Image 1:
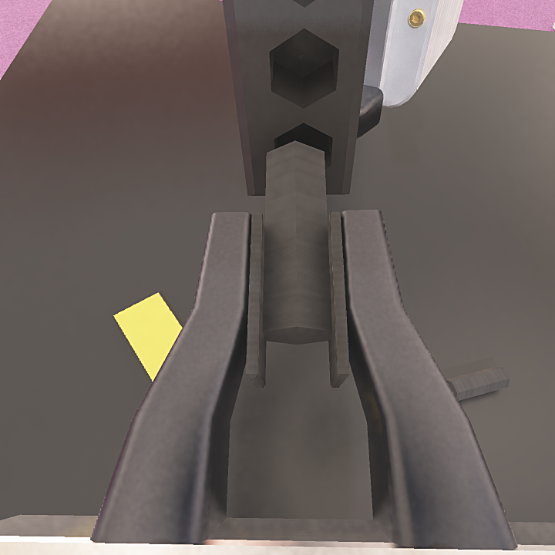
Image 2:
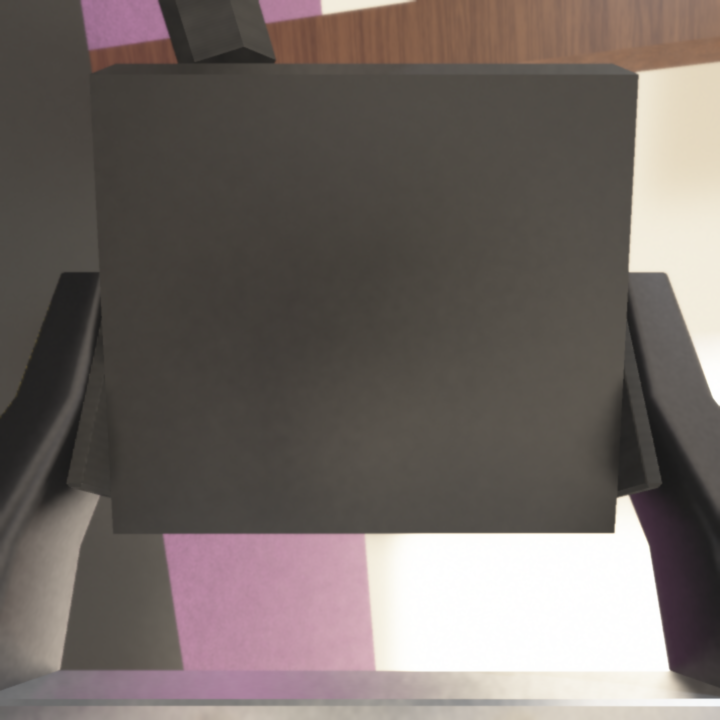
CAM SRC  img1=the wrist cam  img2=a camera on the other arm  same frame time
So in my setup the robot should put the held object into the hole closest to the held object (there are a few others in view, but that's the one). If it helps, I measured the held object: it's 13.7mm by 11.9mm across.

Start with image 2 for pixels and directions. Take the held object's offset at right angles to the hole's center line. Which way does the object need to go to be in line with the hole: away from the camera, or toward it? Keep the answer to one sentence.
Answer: It needs to go toward the camera.
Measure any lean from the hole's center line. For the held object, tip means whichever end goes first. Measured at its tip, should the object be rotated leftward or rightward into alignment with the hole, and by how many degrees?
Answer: Leftward, 16°
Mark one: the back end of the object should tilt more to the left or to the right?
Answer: right
